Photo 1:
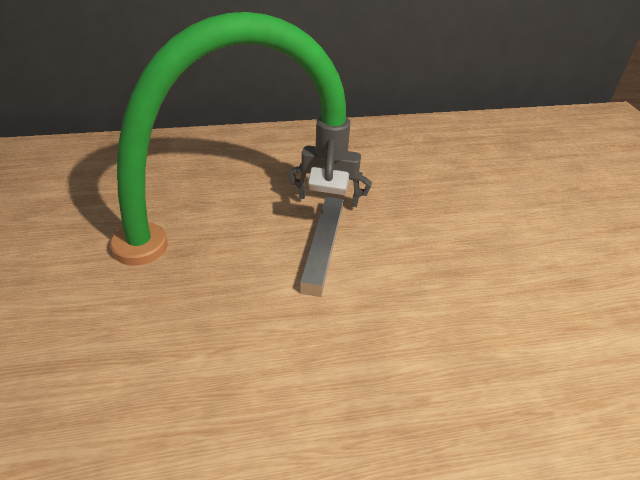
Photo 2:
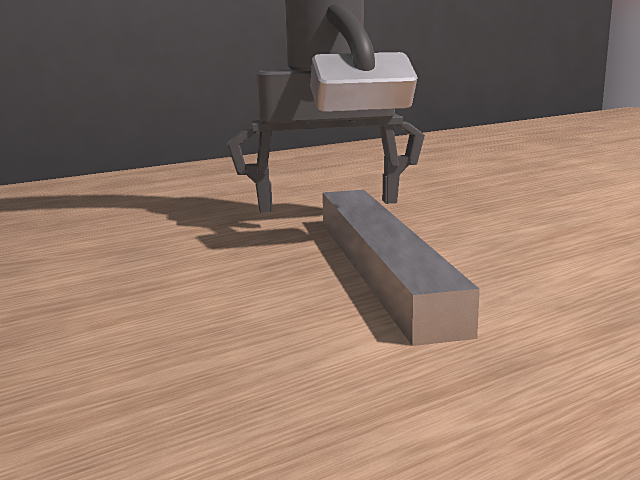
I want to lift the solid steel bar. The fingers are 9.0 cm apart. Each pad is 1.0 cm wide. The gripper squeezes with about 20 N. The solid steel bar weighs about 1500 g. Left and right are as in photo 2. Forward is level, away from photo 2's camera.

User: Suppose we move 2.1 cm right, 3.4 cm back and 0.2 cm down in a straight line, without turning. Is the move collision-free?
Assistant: Yes.
